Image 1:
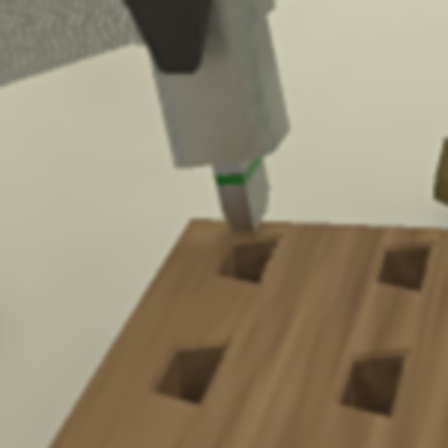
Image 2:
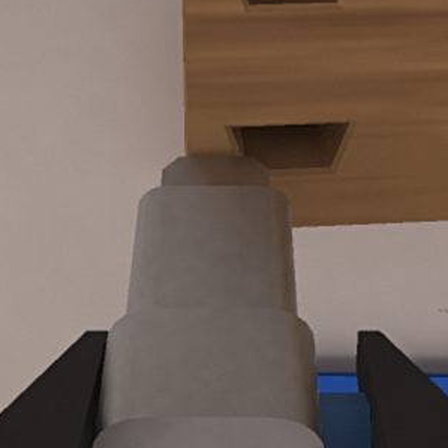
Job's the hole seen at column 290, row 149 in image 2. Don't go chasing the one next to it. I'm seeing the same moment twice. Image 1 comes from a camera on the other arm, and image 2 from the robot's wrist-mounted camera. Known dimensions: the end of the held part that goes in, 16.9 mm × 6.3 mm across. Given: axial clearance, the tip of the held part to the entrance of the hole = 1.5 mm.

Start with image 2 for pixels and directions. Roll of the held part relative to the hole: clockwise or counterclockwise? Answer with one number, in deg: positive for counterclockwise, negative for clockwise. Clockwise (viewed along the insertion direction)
0.6
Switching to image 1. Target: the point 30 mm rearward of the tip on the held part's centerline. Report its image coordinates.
(217, 75)
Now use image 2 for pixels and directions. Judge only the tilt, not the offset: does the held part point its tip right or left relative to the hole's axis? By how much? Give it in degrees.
right, 6.2°
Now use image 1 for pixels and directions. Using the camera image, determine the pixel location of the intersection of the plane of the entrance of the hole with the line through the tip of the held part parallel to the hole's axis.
(250, 229)
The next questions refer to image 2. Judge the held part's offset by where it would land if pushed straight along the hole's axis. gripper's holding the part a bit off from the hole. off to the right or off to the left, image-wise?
to the left
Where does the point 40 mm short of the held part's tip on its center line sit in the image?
(211, 373)
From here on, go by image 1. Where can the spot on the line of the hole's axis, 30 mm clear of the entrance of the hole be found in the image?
(236, 106)
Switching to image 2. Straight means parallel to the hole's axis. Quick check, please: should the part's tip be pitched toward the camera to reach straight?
No
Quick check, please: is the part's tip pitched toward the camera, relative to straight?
Yes
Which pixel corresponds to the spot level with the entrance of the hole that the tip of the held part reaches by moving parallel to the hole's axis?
(215, 162)
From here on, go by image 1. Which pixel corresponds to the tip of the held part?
(249, 222)
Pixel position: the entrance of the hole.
(246, 257)
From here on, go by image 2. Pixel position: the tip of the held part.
(216, 167)
